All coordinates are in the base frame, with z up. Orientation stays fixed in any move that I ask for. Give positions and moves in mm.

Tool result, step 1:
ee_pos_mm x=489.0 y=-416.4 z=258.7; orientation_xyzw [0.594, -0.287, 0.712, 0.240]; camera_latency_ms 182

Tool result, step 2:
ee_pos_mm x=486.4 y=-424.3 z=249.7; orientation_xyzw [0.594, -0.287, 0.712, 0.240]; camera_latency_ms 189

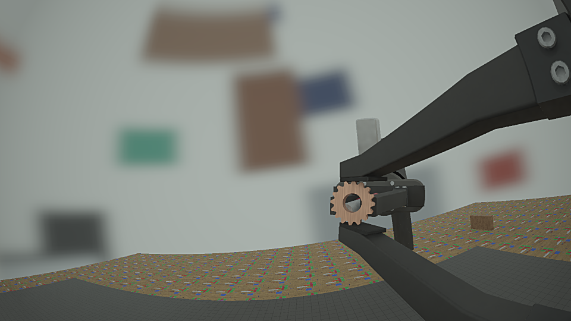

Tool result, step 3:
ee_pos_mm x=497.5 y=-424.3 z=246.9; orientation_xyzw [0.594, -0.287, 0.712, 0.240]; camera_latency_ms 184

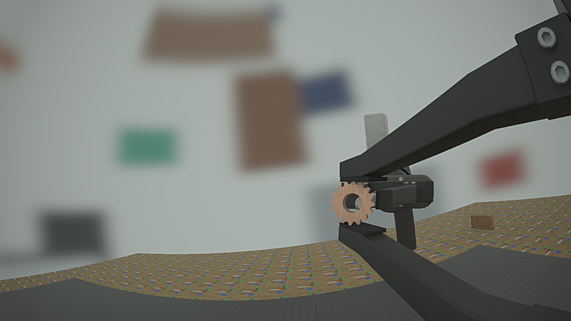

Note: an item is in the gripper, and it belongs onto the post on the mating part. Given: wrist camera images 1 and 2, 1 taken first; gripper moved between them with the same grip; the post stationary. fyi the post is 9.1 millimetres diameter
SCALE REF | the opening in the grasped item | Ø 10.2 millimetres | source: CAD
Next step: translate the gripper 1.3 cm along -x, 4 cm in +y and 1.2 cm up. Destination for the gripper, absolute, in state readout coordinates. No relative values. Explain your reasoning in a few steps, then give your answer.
Now at x=497.5 y=-424.3 z=246.9
Move by x=-13.0 y=40.0 z=12.0
x: 497.5 - 13.0 = 484.5
y: -424.3 + 40.0 = -384.3
z: 246.9 + 12.0 = 258.9
Final answer: x=484.5 y=-384.3 z=258.9
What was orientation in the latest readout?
[0.594, -0.287, 0.712, 0.240]
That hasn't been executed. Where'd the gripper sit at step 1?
x=489.0 y=-416.4 z=258.7
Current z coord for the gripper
246.9 mm
